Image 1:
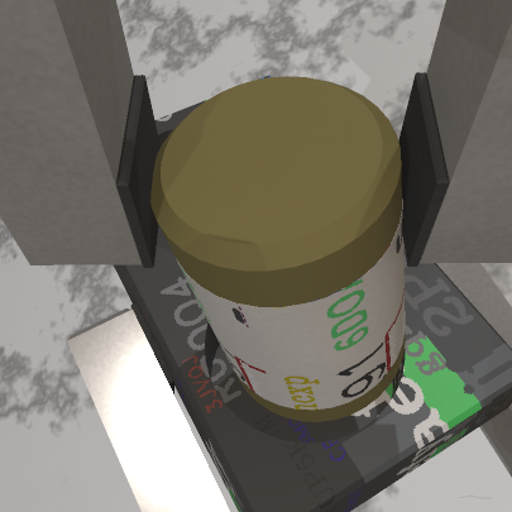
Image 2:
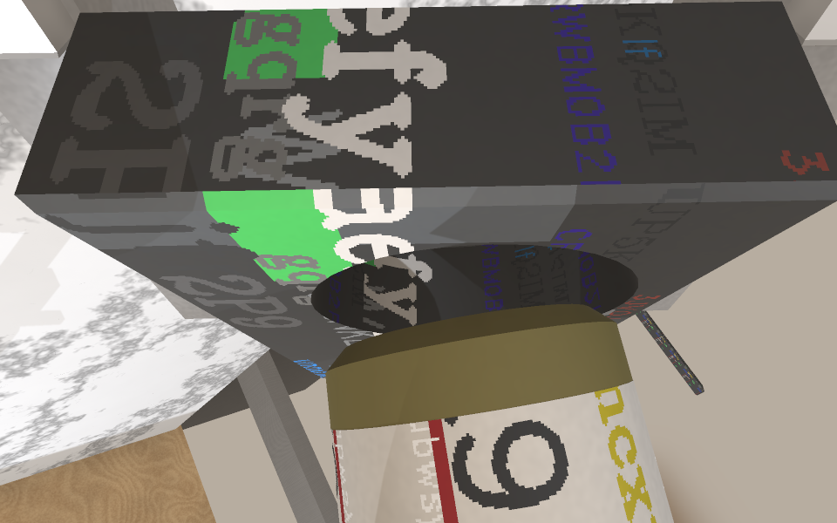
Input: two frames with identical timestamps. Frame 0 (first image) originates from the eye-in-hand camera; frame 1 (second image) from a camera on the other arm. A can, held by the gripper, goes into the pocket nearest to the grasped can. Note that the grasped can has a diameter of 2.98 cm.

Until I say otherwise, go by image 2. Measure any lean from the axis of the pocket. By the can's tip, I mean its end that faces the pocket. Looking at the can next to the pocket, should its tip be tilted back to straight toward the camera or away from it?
Its tip should be tilted back away from the camera.
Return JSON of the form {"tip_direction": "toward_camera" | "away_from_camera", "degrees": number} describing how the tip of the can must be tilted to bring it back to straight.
{"tip_direction": "away_from_camera", "degrees": 6}
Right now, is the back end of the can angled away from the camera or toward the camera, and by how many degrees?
Away from the camera, 6 degrees
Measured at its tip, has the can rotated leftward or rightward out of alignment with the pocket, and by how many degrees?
Leftward, 7°
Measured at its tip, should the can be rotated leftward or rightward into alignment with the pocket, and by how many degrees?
Rightward, 7°
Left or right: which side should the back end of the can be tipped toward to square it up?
Left
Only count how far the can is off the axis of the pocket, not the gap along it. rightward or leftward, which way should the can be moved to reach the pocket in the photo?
rightward
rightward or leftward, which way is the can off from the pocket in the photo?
leftward
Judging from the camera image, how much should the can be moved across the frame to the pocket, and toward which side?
0.7 mm toward the right
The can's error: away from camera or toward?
Toward the camera.
